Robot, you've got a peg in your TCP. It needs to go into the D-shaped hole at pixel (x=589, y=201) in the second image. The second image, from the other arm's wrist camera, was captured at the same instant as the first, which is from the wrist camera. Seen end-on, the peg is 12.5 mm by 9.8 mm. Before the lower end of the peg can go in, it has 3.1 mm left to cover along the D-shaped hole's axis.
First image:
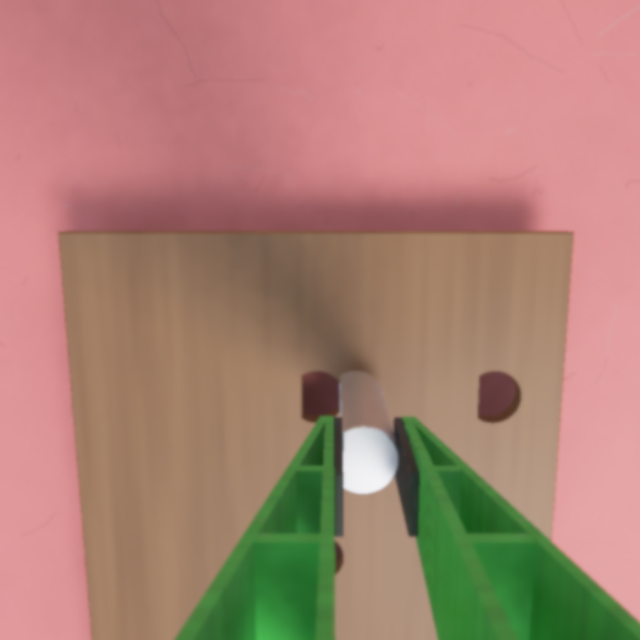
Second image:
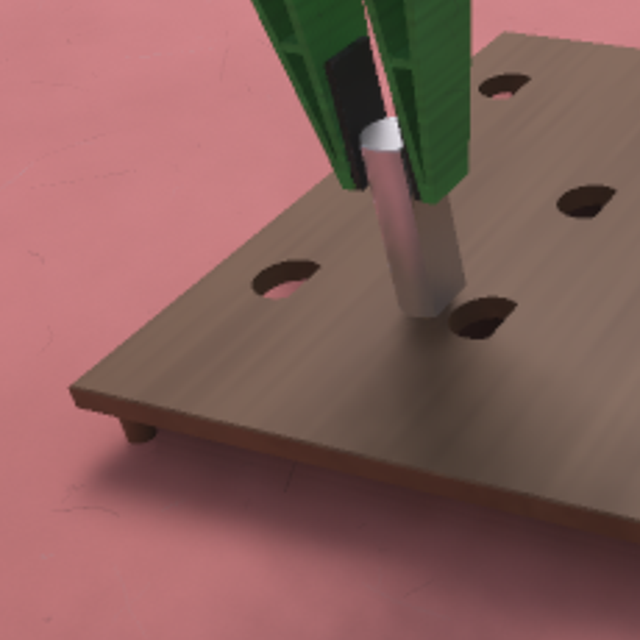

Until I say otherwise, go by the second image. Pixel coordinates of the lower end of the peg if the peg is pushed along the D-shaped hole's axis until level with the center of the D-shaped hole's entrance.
(437, 312)
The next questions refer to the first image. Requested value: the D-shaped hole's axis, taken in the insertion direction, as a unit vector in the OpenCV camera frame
[0.00, -0.17, 0.99]
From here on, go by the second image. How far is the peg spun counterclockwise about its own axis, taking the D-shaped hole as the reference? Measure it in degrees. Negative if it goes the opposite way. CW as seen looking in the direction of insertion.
0
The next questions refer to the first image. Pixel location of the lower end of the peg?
(355, 396)
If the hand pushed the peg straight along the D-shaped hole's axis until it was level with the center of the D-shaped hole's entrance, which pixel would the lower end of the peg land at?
(355, 392)
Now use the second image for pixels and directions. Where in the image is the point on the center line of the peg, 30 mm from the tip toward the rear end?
(400, 145)
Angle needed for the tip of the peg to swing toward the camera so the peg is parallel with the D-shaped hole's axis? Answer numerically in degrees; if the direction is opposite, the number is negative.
0
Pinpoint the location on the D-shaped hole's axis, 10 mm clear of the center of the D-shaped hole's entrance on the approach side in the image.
(583, 156)
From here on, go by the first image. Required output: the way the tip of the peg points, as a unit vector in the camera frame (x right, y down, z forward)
[0.00, -0.18, 0.98]
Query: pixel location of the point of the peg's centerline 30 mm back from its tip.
(362, 454)
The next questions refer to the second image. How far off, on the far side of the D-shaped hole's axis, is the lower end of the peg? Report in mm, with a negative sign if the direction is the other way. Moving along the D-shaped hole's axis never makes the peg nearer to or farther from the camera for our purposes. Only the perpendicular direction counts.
-30.6
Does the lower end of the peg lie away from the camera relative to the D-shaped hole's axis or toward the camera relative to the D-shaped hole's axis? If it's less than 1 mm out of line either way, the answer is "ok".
Toward
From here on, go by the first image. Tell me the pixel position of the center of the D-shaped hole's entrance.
(317, 558)
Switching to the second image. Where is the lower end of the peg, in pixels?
(434, 298)
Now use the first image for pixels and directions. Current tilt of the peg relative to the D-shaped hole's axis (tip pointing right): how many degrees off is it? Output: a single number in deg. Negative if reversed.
0
